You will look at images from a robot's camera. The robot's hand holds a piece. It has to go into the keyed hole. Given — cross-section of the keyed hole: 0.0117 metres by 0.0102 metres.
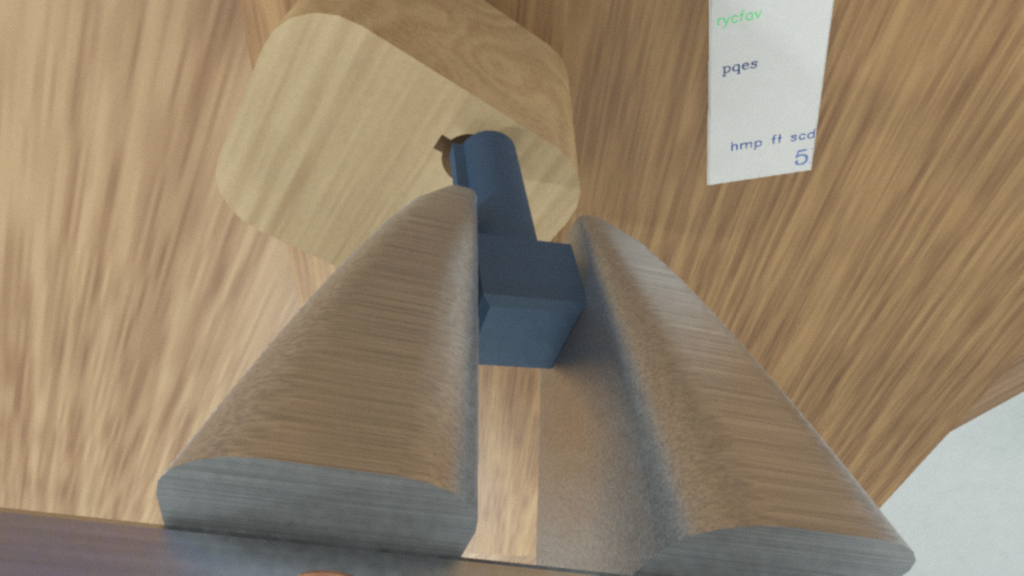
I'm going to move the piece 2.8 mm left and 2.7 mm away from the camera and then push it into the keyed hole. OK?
Not yet. Tilt the piece's back end 9.6° left and 4.2° towards the camera, pivoting on its tip. Roll it 17.8° clockwise, as seen from its back end. Then make that move, and slide it straight in.
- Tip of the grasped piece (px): [487, 154]
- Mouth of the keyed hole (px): [470, 160]
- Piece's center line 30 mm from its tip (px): [511, 283]
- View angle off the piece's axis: 35.8°
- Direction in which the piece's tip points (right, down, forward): [-0.14, -0.73, 0.67]
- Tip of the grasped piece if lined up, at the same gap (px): [470, 166]
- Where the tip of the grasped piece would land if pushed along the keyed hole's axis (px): [488, 149]
